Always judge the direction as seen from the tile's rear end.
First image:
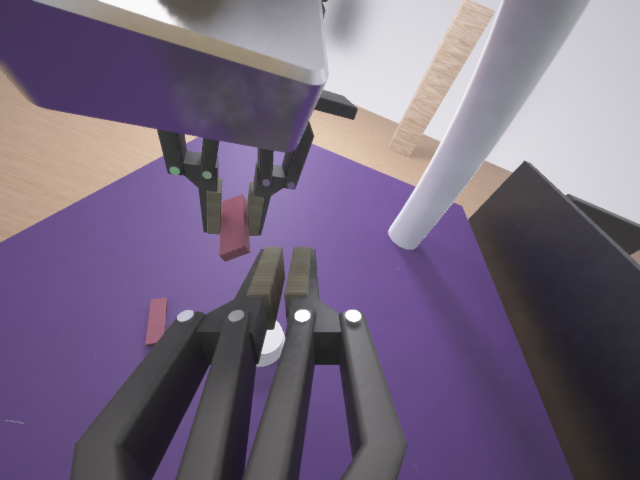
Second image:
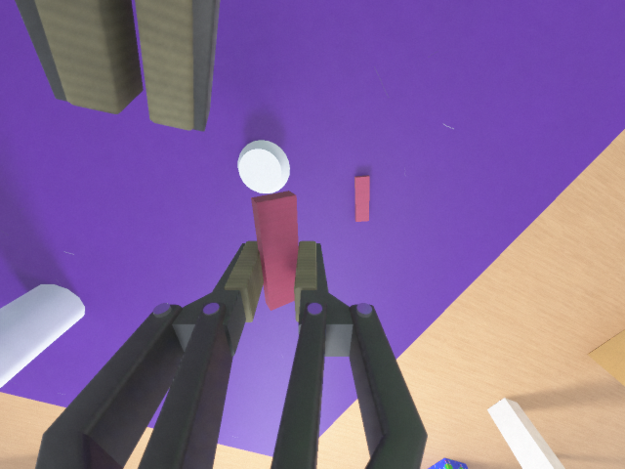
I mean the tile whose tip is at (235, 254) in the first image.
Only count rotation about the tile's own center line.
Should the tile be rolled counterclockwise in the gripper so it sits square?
Yes
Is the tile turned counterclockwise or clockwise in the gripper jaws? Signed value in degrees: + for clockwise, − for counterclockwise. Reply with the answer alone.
32
